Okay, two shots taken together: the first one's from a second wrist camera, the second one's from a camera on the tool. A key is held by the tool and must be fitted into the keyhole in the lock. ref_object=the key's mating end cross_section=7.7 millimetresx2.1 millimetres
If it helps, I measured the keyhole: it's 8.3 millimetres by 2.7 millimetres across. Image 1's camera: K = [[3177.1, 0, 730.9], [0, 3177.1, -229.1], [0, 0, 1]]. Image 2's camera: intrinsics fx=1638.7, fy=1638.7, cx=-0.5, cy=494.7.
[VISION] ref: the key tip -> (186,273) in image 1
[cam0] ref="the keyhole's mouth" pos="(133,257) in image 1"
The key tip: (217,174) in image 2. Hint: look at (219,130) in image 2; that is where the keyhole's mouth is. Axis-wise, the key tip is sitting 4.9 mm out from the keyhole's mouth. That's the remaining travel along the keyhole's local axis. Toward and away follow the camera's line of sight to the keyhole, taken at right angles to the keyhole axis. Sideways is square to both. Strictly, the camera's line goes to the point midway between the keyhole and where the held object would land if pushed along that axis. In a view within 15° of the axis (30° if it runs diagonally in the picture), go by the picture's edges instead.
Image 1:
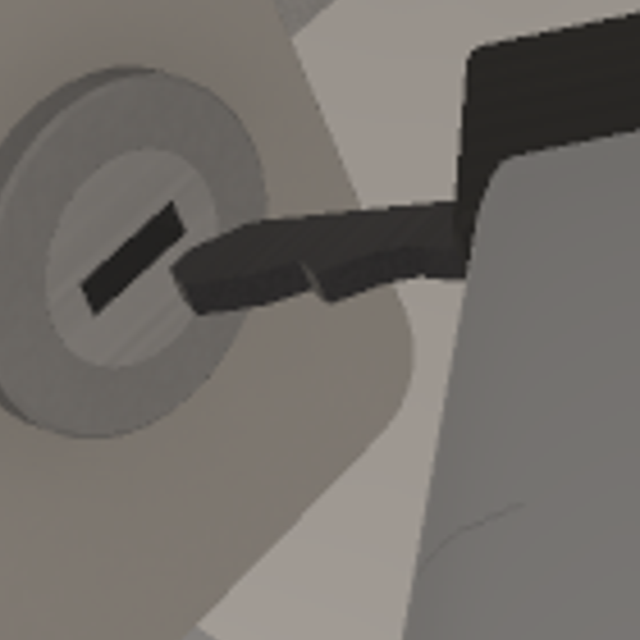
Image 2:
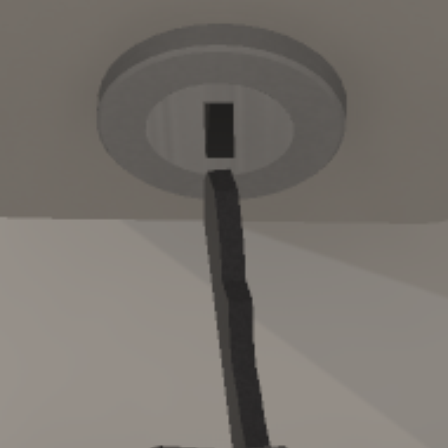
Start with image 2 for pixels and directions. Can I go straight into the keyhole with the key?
Not yet. Tilt the key's rear end 10.5 degrees to the left and 13.2 degrees nearer to the camera, pivoting on its tip. Twist it 8.5 degrees anticlockwise, as seen from its rear end. Then slide it straight in.
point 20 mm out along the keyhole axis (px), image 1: (357,331)
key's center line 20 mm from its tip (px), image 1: (441,248)
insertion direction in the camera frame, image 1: [-0.77, -0.12, 0.63]
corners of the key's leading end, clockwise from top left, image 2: (207,170), (230,168), (226,179), (203,180)
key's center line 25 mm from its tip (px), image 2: (250,438)
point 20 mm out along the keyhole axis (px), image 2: (206,316)
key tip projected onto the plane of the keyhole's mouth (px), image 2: (220,131)
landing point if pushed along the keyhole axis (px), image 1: (133,256)
